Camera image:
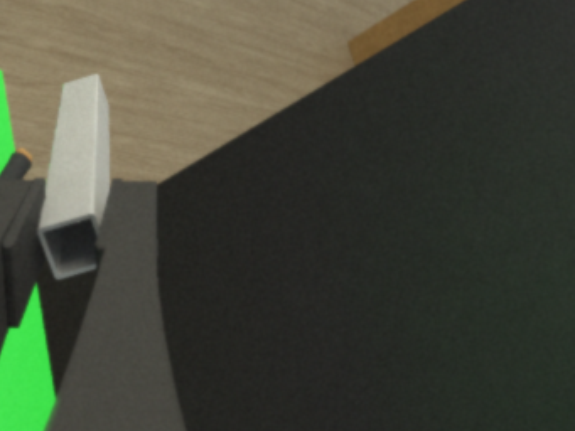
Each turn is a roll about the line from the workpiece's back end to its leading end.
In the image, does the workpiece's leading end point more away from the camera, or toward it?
Away

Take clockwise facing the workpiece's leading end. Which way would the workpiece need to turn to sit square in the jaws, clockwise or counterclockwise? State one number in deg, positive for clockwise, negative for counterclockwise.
-16
